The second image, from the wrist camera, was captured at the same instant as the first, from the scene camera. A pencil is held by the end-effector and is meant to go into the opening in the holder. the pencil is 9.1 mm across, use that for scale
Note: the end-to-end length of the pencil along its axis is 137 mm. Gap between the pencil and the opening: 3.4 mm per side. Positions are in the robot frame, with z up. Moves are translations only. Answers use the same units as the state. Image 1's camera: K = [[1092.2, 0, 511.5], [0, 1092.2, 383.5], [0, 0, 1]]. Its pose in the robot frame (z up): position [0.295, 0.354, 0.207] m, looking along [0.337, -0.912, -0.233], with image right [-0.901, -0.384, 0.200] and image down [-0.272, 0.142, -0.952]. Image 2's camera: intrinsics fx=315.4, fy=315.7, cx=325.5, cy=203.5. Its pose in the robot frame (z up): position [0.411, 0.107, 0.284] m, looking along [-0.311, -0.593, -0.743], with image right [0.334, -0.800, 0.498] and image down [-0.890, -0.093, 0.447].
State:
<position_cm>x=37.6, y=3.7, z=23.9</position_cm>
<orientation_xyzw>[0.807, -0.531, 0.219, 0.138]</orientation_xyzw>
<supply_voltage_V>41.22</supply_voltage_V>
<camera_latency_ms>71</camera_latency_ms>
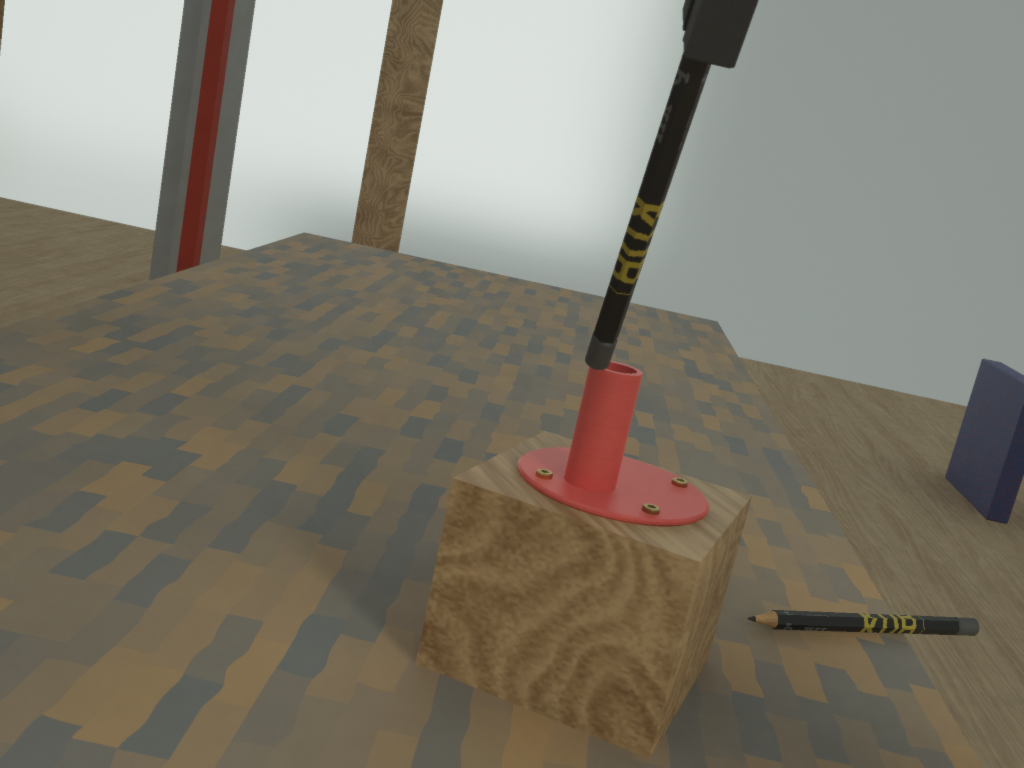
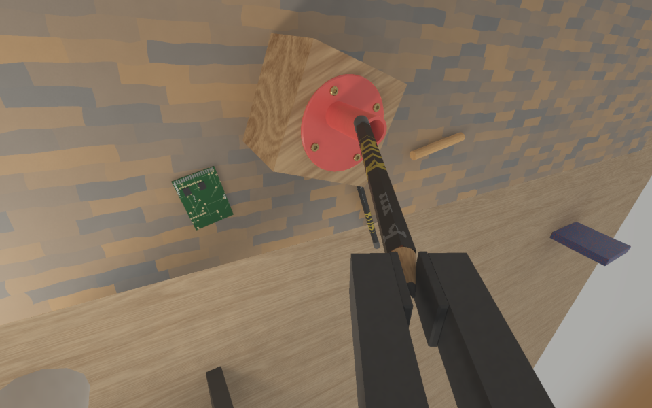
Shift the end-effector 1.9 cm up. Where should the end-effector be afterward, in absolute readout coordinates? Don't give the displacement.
x=37.6, y=3.7, z=25.8
